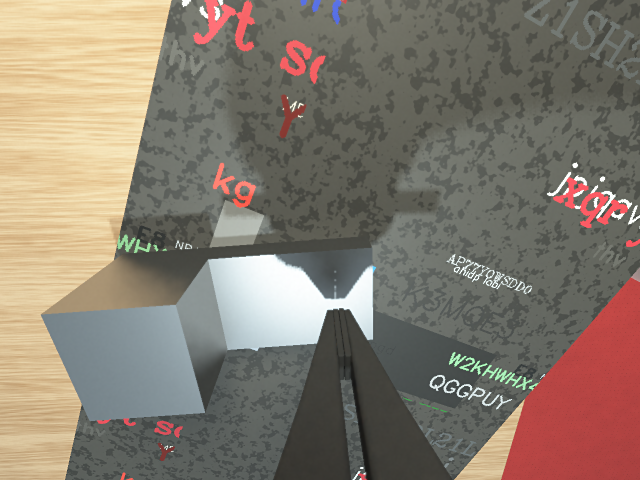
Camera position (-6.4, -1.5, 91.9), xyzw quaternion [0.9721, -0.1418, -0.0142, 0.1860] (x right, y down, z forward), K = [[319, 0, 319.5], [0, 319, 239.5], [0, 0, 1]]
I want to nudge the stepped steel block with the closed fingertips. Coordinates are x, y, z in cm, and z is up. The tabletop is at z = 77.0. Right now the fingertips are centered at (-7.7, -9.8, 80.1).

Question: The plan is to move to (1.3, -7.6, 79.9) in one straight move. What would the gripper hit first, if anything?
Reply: Nothing

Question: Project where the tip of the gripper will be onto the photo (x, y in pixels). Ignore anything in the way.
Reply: (538, 214)

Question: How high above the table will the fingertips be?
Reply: 2.9 cm
